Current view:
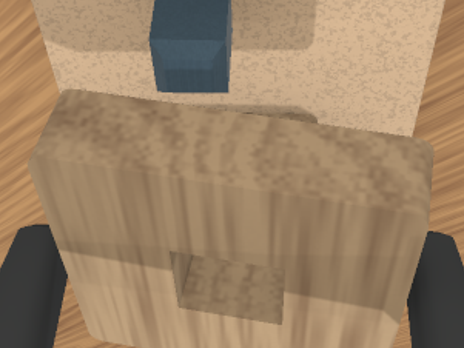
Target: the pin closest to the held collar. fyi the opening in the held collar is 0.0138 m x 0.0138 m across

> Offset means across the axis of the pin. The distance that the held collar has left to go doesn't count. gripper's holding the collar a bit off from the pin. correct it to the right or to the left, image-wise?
to the left
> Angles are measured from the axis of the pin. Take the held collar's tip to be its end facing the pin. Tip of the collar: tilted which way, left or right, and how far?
10° to the right
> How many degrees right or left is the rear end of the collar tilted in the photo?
10° left.
